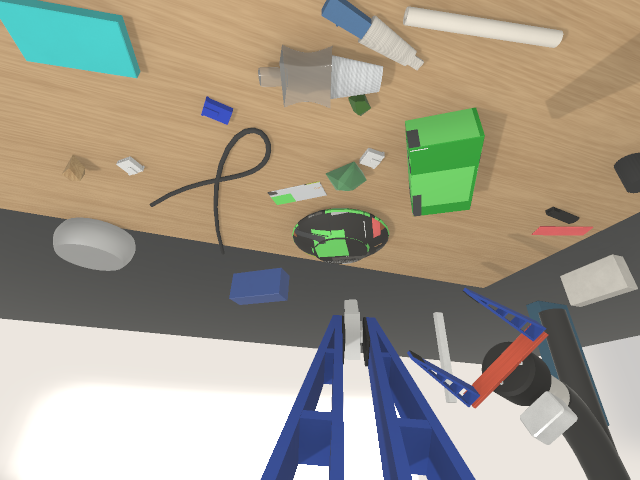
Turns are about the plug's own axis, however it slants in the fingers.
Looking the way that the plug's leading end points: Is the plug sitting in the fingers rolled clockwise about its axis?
no
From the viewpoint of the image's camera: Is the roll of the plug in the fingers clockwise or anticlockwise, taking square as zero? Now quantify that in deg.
anticlockwise, 4°
